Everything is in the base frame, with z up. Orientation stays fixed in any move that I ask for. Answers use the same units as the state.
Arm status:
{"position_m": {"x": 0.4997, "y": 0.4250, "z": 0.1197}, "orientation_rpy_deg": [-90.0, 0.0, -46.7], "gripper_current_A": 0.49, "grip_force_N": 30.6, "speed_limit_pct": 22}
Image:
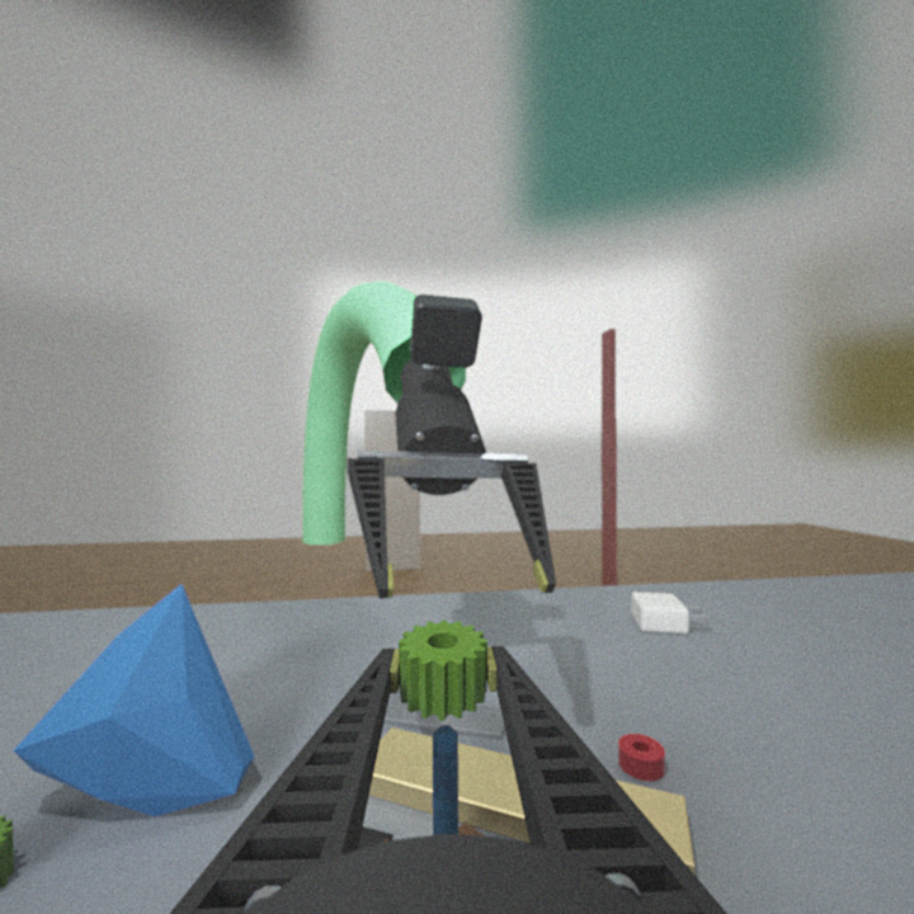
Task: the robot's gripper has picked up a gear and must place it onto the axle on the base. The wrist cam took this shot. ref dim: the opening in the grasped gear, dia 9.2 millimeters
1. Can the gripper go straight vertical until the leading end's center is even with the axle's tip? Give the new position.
{"x": 0.4997, "y": 0.4250, "z": 0.1078}
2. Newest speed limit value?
22%
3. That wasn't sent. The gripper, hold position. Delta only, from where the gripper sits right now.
{"x": 0.0000, "y": 0.0000, "z": 0.0000}
